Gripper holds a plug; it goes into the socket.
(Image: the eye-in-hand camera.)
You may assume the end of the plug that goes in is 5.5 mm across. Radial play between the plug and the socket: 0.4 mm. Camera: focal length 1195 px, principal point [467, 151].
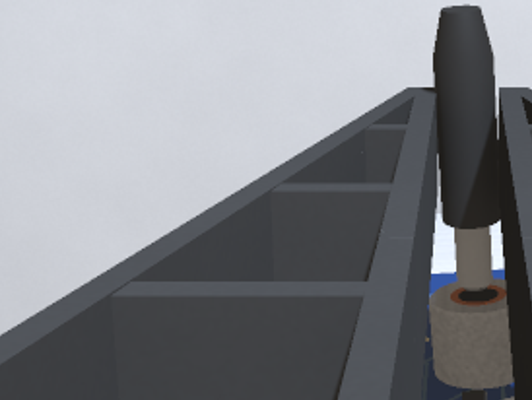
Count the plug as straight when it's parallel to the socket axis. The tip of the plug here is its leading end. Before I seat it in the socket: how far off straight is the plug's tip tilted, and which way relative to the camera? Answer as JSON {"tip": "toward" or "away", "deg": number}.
{"tip": "away", "deg": 2}
